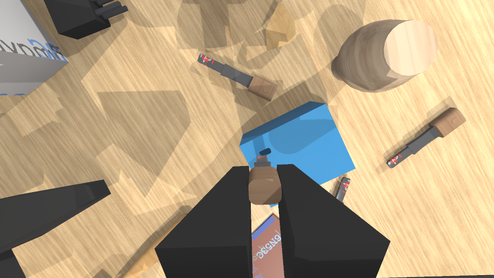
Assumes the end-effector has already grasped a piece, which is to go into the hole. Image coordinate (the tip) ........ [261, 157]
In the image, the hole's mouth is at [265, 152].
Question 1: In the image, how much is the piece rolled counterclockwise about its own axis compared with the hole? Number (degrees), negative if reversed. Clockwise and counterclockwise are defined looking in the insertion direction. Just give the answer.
-24

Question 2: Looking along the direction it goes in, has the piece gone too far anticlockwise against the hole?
No

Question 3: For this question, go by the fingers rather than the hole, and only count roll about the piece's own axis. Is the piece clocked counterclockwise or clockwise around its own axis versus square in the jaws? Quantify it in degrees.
0°

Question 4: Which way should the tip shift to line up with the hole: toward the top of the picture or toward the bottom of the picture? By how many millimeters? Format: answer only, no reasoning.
2.3 mm up

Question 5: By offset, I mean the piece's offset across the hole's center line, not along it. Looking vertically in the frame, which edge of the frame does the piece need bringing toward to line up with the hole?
The top edge
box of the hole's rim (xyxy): [259, 147, 271, 156]
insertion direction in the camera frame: [0.03, -0.16, 0.99]

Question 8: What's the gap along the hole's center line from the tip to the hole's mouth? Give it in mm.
Unclear when looking along the axis: about 0 to 8 mm. A look from the side would help.
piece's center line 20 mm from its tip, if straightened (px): [262, 167]
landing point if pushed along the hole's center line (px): [261, 156]
